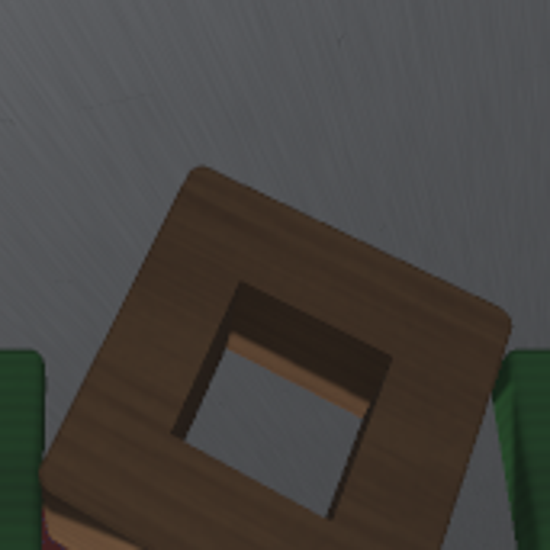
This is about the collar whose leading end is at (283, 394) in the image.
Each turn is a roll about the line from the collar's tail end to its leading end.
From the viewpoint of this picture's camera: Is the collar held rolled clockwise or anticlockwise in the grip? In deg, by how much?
Clockwise, 27°
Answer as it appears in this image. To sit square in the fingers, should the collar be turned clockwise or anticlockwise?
Anticlockwise
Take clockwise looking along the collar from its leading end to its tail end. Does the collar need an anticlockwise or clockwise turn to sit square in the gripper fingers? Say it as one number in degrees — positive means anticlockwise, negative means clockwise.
+27
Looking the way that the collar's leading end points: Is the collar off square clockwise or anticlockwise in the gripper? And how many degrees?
Anticlockwise, 27°
